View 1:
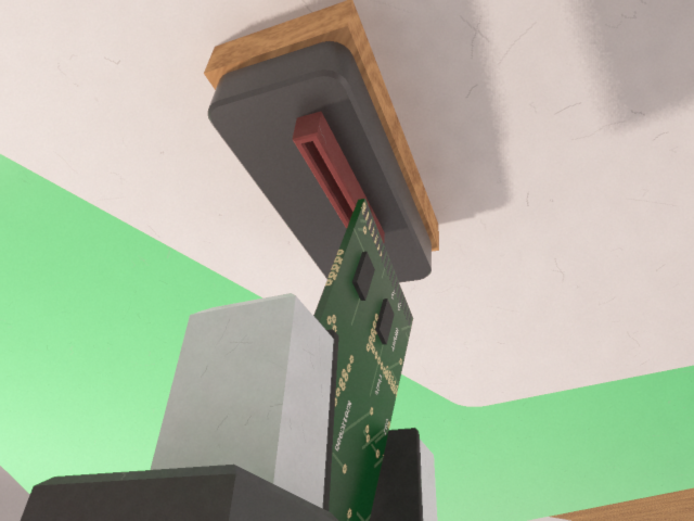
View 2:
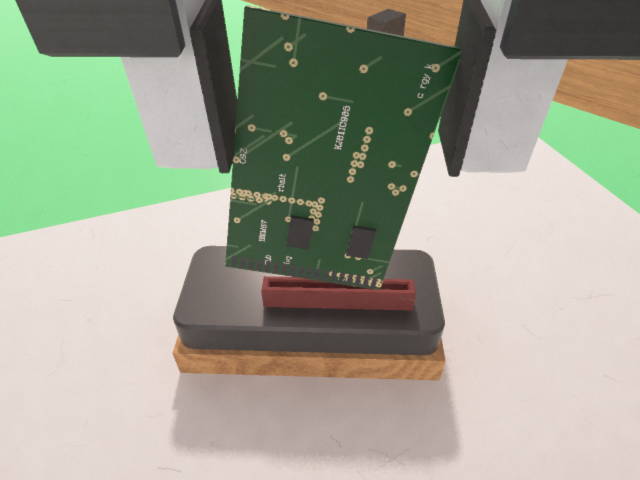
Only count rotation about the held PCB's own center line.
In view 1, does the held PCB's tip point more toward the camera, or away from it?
away
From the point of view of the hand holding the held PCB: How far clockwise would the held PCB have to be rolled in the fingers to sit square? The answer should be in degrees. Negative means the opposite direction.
0.6
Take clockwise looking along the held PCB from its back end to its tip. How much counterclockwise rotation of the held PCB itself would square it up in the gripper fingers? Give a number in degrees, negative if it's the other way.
-0.6
